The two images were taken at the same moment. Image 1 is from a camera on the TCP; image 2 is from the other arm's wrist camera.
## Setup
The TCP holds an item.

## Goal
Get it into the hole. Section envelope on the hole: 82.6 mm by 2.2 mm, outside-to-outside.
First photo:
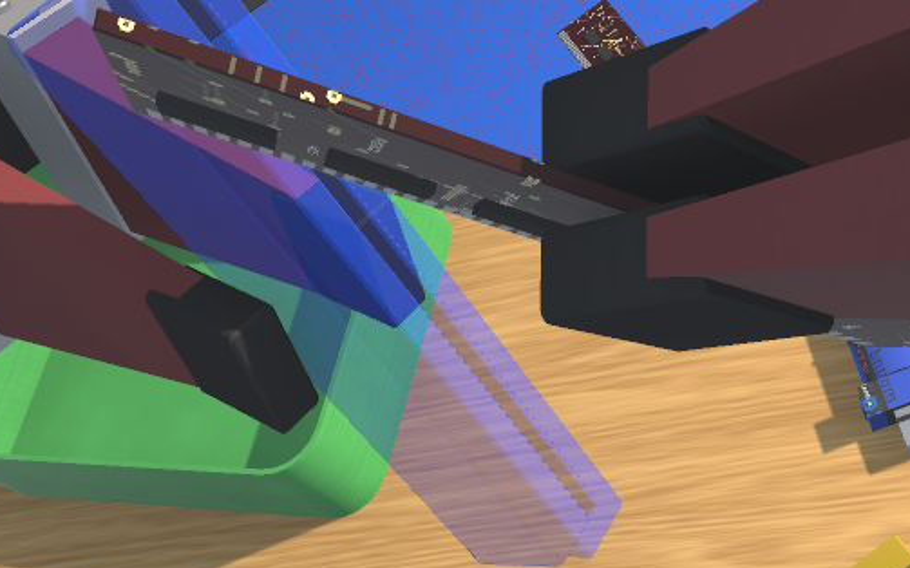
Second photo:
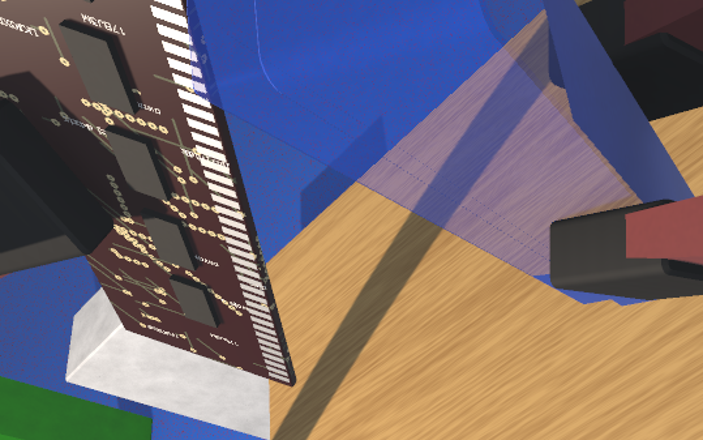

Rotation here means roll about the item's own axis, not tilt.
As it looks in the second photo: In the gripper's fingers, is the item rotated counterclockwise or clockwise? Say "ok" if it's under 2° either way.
counterclockwise

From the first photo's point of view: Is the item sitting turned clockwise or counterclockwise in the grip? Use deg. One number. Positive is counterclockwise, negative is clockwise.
-12

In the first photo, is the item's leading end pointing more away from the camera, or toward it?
away
